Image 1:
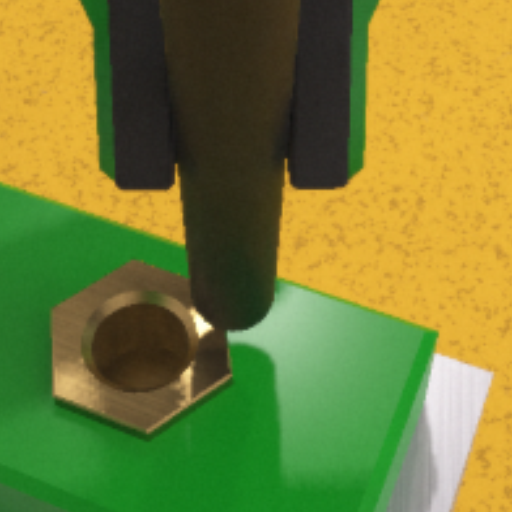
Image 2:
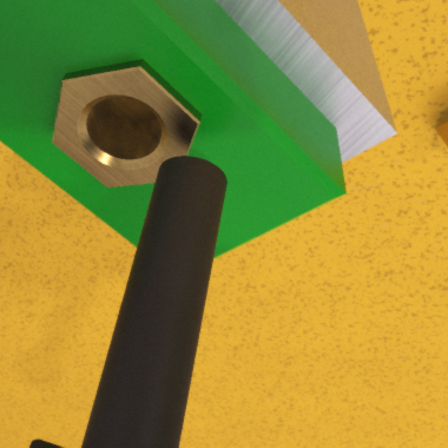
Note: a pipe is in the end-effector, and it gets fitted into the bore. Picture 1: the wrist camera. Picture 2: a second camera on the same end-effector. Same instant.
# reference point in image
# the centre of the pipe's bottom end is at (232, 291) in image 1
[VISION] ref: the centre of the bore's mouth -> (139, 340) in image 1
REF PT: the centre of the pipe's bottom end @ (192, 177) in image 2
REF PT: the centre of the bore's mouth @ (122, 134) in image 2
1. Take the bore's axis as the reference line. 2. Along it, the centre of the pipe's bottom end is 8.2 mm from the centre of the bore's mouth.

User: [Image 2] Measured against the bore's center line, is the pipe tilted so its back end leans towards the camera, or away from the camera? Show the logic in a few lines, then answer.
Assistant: Tip at (192, 177)
30 mm back along its center line: (155, 337)
If it were straight, that would be at (168, 317)
The difference has a component of 28.1 px away from the camera
At about 3.9 px/mm, that's 28.1 / 3.9 = 7.2 mm
Its back end leans asin(7.2 / 30) = 14° that way, so its tip points towards the camera
=> away
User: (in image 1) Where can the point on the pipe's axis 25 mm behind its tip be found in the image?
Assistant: (232, 229)
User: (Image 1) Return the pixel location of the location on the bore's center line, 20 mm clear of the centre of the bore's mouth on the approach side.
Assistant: (127, 267)
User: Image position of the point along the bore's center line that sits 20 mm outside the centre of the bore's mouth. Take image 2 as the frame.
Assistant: (96, 204)
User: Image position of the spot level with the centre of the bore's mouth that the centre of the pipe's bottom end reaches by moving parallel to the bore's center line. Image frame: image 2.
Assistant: (197, 150)
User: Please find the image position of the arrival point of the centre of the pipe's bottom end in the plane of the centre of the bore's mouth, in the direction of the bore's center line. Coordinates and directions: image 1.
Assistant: (234, 320)
